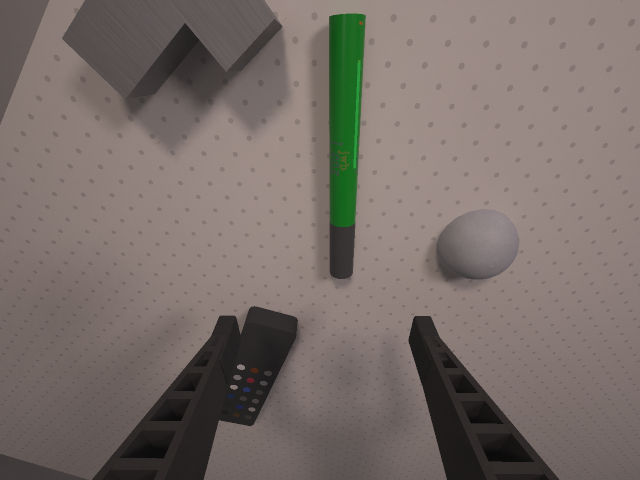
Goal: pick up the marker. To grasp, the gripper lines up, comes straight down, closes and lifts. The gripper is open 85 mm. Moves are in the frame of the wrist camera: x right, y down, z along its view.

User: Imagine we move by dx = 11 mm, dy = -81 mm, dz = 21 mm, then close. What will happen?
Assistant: It's held firmly, and lifts cleanly.

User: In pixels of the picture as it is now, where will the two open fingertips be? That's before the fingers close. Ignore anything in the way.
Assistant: [268, 175] and [417, 174]

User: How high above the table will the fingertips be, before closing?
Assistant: 7 mm

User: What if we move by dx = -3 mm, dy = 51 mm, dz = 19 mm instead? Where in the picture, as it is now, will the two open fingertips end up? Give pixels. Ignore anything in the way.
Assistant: [244, 408] and [395, 409]

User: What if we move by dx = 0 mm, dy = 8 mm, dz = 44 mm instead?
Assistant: [258, 319] and [388, 320]

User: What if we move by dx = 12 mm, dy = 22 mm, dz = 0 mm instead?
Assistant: [263, 373] and [435, 373]

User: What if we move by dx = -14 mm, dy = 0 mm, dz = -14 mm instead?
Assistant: [199, 337] and [389, 338]

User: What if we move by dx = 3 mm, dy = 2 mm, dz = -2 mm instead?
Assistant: [243, 334] and [417, 335]

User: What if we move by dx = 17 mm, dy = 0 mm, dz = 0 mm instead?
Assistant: [274, 328] and [445, 328]

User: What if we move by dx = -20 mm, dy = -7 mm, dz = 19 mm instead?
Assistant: [213, 305] and [364, 305]

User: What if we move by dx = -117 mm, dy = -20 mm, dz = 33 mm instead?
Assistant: [65, 278] and [201, 278]
